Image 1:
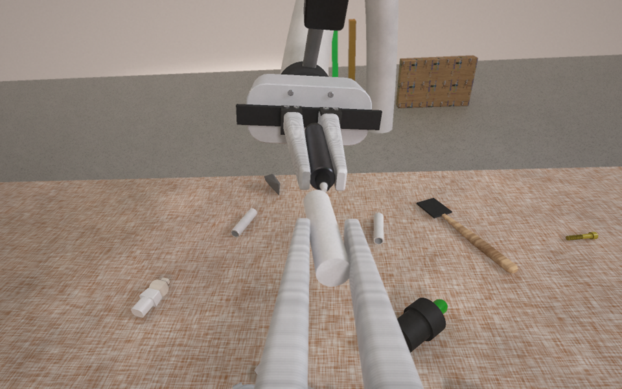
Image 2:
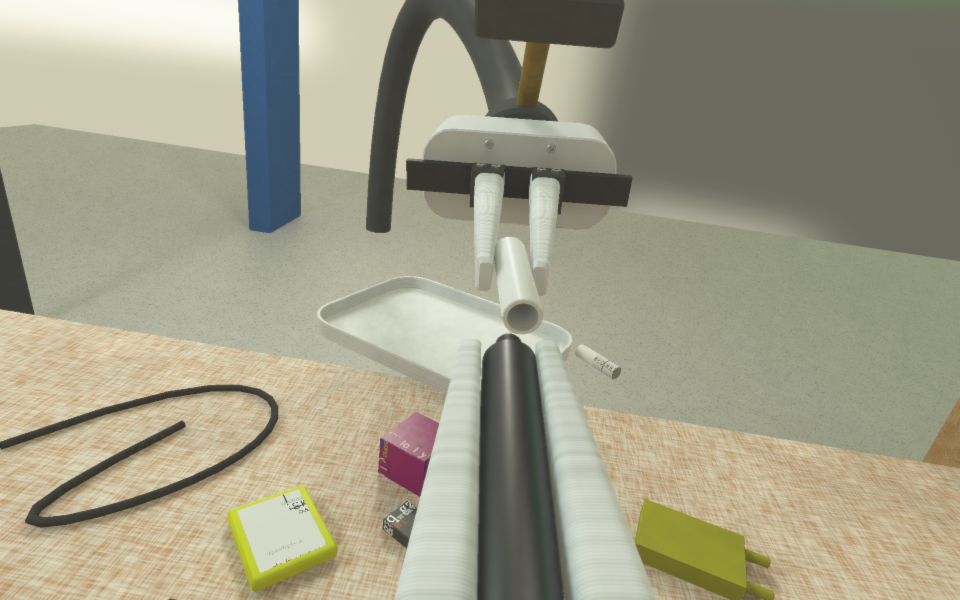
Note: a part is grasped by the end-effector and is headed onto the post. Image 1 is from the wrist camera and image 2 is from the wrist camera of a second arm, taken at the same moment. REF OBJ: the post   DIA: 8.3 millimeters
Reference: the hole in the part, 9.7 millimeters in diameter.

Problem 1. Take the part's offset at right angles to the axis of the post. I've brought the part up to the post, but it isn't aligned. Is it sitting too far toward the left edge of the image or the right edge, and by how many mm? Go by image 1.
The left edge, 4.7 mm
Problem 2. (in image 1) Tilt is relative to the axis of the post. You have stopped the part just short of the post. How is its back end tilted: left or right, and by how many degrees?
Right, 3°
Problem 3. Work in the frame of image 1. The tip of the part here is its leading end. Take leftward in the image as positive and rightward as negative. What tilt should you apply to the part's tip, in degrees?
-3°
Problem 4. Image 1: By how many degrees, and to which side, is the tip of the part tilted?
3° to the left
